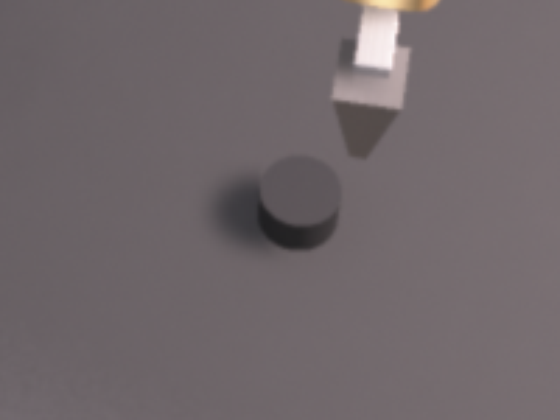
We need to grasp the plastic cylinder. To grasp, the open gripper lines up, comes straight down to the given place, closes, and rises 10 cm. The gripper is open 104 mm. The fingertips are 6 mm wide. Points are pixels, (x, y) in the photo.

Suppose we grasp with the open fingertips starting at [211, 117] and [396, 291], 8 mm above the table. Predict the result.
It's held firmly, and lifts cleanly.
